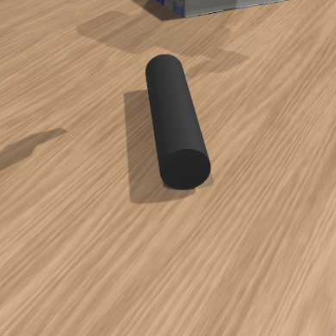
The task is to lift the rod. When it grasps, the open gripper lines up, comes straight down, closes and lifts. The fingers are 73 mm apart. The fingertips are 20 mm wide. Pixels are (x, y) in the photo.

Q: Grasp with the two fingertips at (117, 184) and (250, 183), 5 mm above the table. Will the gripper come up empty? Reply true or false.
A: false
